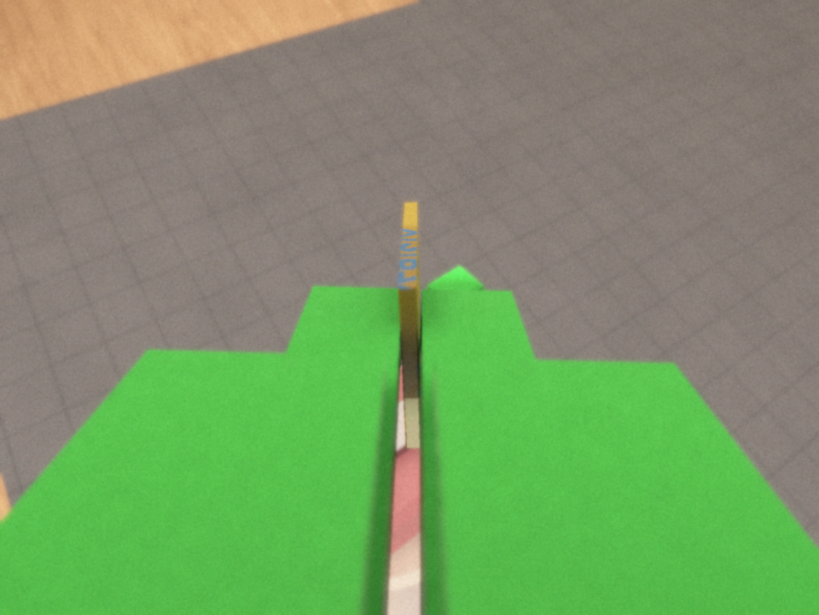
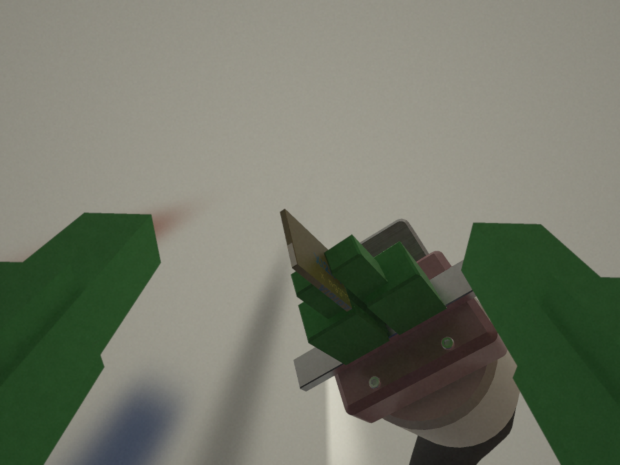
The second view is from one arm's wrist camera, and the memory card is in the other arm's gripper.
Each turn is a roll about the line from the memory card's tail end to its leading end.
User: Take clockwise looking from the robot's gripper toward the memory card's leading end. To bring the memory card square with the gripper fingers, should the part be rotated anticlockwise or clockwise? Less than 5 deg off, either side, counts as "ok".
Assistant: ok

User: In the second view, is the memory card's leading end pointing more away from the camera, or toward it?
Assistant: Toward

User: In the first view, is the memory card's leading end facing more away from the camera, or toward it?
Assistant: Away
